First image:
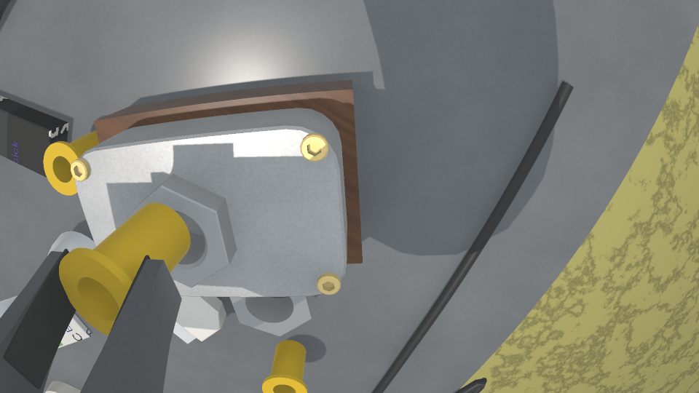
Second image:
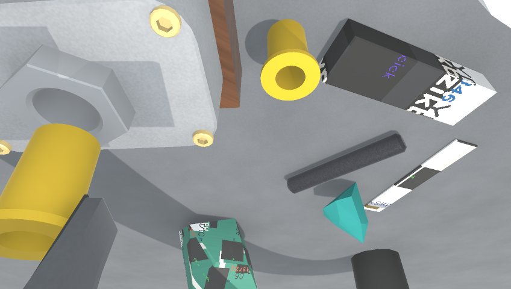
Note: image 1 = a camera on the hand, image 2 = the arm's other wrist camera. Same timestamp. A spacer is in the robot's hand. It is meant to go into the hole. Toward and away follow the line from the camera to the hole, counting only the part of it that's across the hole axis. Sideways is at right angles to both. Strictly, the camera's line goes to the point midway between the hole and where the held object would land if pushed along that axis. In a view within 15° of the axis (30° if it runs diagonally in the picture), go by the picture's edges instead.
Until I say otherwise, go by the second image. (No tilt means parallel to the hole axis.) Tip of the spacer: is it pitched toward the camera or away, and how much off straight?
Away, 5°

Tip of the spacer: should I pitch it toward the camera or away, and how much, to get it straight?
Toward, 5°

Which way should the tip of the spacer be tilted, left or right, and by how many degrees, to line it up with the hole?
Right, 4 degrees

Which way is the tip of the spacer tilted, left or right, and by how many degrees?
Left, 4 degrees

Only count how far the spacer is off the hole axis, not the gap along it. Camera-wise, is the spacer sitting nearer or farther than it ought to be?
farther

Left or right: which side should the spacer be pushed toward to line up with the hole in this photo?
left

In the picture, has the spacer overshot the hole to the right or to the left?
It has overshot to the right.
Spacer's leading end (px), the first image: [162, 231]
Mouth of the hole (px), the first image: [175, 241]
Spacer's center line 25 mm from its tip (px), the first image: [103, 293]
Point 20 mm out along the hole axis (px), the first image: [143, 286]
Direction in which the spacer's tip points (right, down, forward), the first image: [0.11, -0.42, 0.90]
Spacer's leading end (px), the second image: [68, 144]
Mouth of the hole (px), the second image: [65, 114]
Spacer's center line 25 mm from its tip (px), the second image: [31, 233]
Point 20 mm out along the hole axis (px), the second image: [27, 178]
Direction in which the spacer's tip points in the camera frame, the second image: [-0.11, -0.76, 0.64]
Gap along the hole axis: 5.5 mm
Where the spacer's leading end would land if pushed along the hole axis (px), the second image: [76, 129]
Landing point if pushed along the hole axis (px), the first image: [171, 221]

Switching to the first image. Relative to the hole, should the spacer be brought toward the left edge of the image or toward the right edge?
It should be brought toward the right edge.
